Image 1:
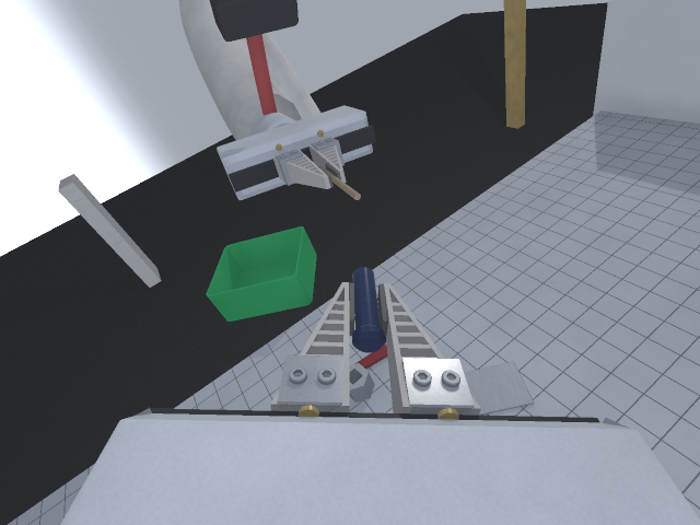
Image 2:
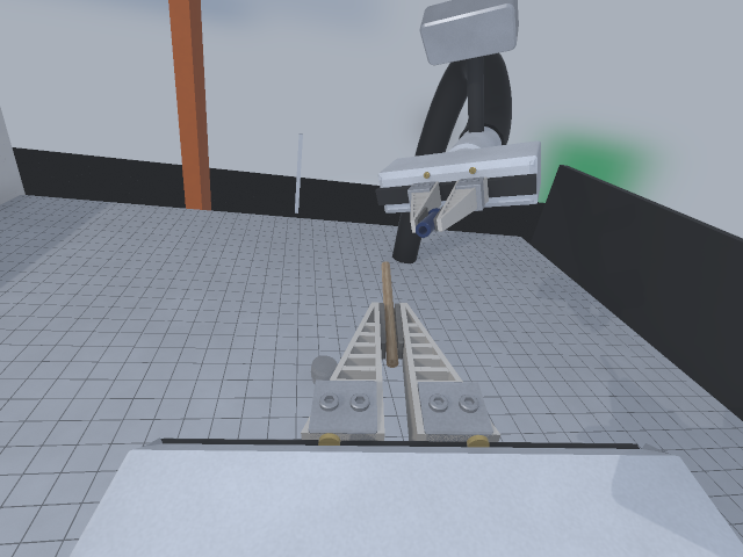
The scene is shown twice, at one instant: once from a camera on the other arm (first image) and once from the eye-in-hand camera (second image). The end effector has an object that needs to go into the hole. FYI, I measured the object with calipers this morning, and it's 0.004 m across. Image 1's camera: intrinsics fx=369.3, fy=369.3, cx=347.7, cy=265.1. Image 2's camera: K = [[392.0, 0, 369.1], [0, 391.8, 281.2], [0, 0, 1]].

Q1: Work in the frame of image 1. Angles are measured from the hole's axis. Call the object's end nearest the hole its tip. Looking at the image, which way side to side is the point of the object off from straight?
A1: Right
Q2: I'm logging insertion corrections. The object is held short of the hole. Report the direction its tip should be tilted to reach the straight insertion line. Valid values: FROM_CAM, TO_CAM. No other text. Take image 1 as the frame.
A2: FROM_CAM
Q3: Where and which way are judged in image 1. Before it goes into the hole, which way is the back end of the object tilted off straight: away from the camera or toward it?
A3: The back end is tilted 11° away from the camera.
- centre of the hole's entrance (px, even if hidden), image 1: (363, 274)
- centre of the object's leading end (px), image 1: (357, 196)
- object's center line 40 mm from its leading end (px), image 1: (332, 177)
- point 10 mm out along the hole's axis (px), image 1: (361, 258)
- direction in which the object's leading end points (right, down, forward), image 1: [0.38, 0.45, -0.80]
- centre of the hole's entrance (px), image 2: (422, 230)
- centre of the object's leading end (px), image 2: (385, 265)
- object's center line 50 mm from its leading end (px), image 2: (390, 336)
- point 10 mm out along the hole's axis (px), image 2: (418, 234)
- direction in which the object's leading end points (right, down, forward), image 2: [0.00, -0.55, 0.84]
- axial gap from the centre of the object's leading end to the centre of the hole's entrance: 6.18 cm
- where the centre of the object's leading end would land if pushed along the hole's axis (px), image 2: (421, 231)
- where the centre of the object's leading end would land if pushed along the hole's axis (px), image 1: (365, 275)
